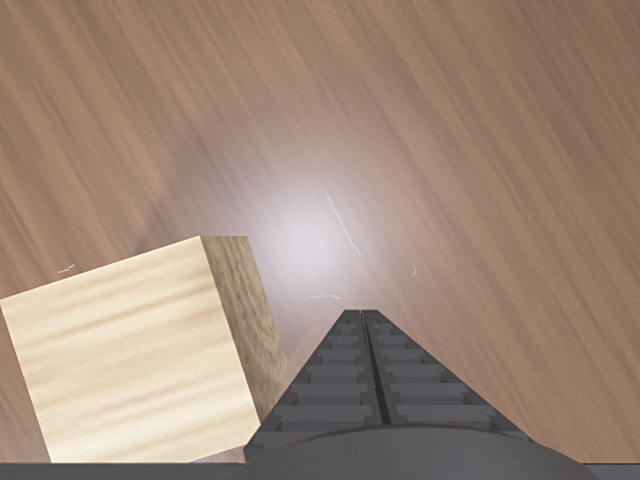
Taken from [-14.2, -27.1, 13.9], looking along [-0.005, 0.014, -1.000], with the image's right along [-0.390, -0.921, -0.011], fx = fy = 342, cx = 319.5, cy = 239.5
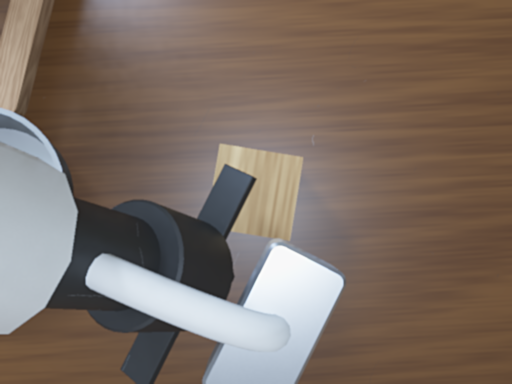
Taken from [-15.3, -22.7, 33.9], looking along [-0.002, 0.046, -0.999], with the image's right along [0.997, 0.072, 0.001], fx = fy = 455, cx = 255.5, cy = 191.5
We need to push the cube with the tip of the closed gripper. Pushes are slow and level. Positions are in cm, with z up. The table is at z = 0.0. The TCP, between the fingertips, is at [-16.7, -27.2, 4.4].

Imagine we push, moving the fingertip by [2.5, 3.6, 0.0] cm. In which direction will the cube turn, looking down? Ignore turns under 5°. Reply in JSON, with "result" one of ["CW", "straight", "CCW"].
{"result": "CCW"}

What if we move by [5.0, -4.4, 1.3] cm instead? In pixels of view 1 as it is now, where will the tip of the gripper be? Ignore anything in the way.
[452, 63]

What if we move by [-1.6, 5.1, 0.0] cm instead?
[212, 439]
